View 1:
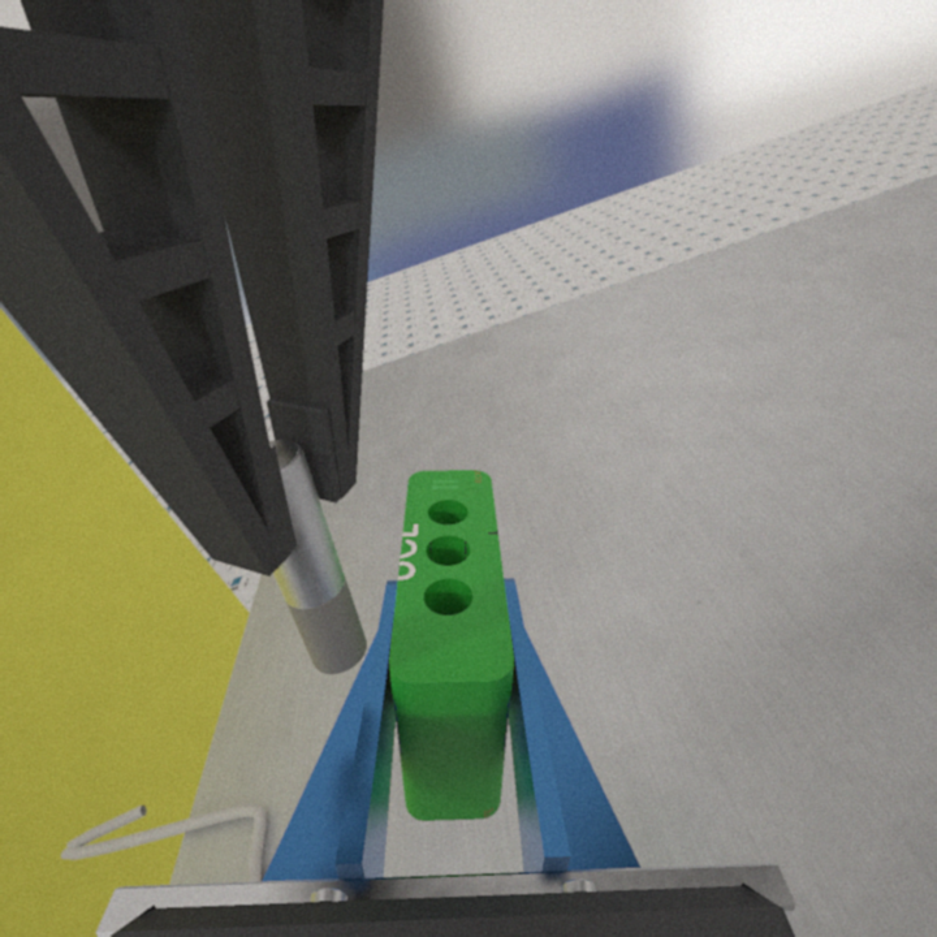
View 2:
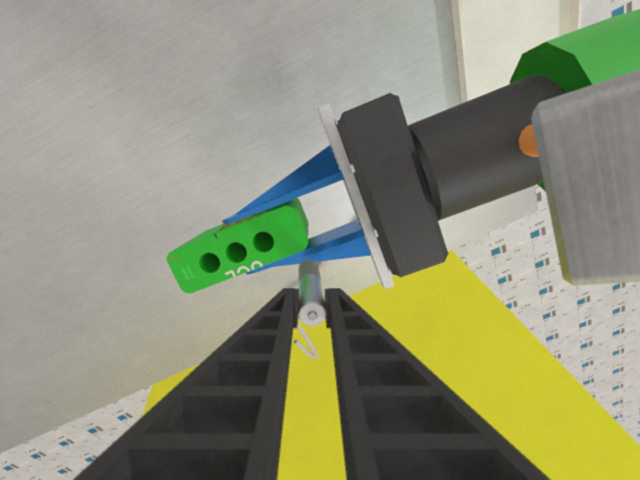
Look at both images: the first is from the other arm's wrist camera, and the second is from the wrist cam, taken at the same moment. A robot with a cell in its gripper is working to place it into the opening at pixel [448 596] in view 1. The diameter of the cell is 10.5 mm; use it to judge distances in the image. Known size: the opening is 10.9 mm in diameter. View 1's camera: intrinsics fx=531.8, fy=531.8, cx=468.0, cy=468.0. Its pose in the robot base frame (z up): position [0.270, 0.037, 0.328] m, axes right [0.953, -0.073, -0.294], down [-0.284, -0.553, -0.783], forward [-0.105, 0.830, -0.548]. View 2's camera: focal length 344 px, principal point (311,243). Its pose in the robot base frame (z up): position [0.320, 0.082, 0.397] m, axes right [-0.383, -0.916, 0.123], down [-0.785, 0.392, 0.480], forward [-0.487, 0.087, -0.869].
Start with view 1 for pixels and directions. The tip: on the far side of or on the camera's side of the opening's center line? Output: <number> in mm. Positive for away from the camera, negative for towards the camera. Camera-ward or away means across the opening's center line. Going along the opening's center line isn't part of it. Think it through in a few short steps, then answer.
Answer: View 1: tip at (340,651), opening at (448,596)
View 2: tip at (308,268), opening at (263,242)
Let g be the gap along the axis, d the offset away from view 1's camera, and s the offset to the right in view 1
s ≈ -22.7 mm
In view 1 it looks -9.7 mm out along the axis: 0.68 g + 0.73 d + 0.1 s = -9.7
In view 2 it looks -0.8 mm out along the axis: 0.25 g + 0.86 d - 0.44 s = -0.8
Solving: g = 3.7 mm, d = -13.6 mm
Final answer: -13.6

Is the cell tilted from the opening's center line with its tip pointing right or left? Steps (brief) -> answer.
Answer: Tip at (340,651)
20 mm back along its center line: (311,576)
If it were straight, that would be at (325,575)
The difference has a component of 15.0 px left
At about 6.13 px/mm, that's 15.0 / 6.13 = 2.4 mm
Its rear end leans asin(2.4 / 20) = 7° that way, so its tip points right
Final answer: Right

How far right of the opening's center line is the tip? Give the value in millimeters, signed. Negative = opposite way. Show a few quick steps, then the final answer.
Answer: Tip at (340,651), opening at (448,596)
Gap along the axis ≈ 3.3 mm
Pushed straight in, it lands at (342,662)
Its miss has a component of 111.2 px left
Scale that way ≈ 4.9 px/mm
Offset = 111.2 / 4.9 = 22.7 mm
Final answer: -22.7
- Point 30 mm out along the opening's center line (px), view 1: (446,485)
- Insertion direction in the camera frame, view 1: [-0.01, 0.83, 0.55]
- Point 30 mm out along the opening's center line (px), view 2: (253,257)
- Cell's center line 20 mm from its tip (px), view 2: (310,286)
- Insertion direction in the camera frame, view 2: [0.00, -0.22, 0.98]
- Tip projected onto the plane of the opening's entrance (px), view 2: (308,266)

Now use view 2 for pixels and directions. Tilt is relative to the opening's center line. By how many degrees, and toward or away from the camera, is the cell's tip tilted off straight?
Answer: 6 degrees, toward the camera.

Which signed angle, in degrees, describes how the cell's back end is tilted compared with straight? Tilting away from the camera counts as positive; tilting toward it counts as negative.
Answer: +6°
